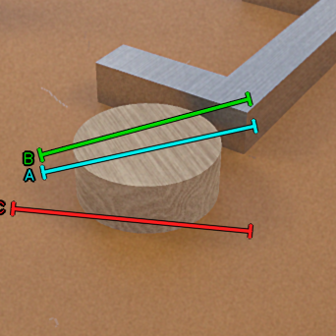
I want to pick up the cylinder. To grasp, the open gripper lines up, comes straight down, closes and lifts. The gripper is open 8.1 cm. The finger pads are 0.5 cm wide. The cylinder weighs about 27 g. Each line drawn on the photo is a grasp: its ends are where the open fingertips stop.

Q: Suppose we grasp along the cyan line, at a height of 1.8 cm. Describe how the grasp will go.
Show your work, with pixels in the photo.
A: Open fingertips: (43, 172) and (254, 126)
Way in: clear.
The fingers overlap it by 0.3 cm from their tips.
Width at the pads: 5.2 cm
Once gripped, the pads press on it head-on.
Weight: about 27 g
Center of mass: (147, 164), 0.1 cm horizontally from the middle of where it's gripped
The pads can hold that.
Answer: It's held firmly, and lifts cleanly.
